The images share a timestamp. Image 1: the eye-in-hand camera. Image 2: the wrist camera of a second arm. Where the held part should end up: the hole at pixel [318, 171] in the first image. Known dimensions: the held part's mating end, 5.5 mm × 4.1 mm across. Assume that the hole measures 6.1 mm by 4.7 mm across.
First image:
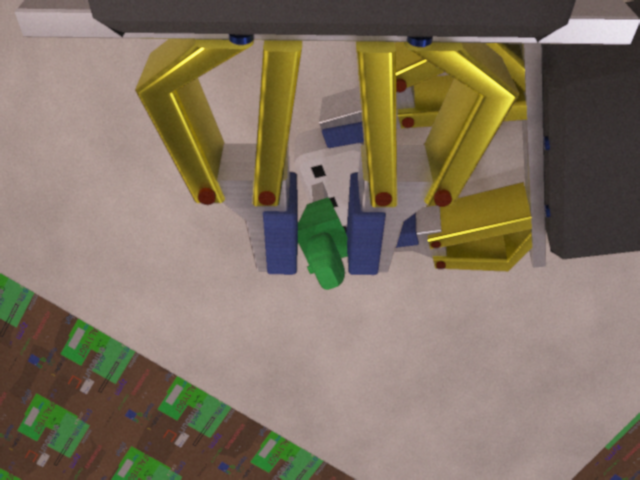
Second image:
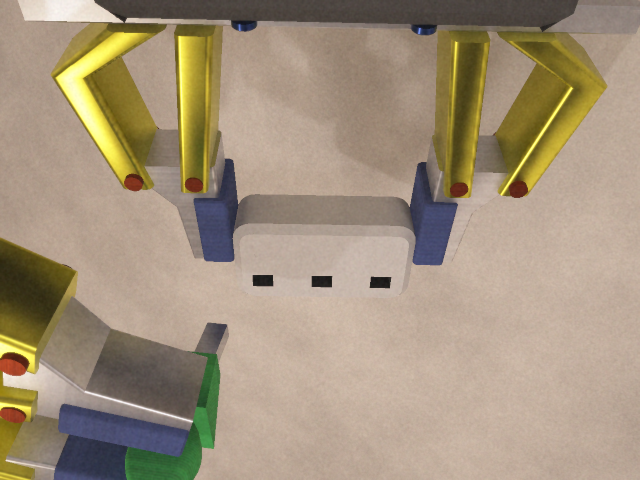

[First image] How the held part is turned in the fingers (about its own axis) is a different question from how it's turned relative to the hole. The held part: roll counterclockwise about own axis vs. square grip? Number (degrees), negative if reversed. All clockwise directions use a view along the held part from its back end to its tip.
+20

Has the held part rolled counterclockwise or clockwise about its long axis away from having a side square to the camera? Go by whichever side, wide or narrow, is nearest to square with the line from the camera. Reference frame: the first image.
Counterclockwise

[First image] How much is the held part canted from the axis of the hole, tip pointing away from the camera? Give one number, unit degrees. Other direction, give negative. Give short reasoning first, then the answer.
If it were straight, the held part would be seen about 42° from end-on
It's seen about 33° from end-on
Its back end leans 42 - 33 = 9° closer to the camera, so its tip points farther from the camera
=> +9

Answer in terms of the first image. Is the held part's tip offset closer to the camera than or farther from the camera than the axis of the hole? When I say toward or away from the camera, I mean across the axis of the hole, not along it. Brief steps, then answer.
The first image: tip at (319, 189), hole at (318, 171)
The second image: tip at (218, 328), hole at (262, 280)
Let g be the gap along the axis, d the offset away from the first image's camera, and s the offset to the right in the first image
s ≈ 0.3 mm
In the first image it looks 6.1 mm out along the axis: 0.65 g + 0.76 d = 6.1
In the second image it looks -10.2 mm across the axis (right is positive): 0.99 d + 0.15 s = -10.2
Solving: g = 21.5 mm, d = -10.3 mm
=> Closer
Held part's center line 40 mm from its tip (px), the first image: (326, 264)
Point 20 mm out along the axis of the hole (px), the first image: (319, 208)
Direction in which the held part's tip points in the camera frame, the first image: [-0.05, -0.61, 0.79]
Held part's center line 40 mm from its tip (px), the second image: (161, 463)
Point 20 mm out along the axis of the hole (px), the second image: (257, 332)
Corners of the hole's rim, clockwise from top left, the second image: (252, 274), (273, 275), (273, 286), (253, 286)
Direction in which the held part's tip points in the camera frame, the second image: [0.15, -0.58, 0.80]
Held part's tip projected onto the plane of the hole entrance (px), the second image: (228, 272)
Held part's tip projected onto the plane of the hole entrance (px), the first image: (318, 150)

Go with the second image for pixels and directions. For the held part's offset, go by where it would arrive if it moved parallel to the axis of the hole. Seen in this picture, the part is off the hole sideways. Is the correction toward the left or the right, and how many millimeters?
Toward the right, 10.3 mm

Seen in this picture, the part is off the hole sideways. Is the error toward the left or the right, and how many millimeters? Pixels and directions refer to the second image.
Toward the left, 10.3 mm
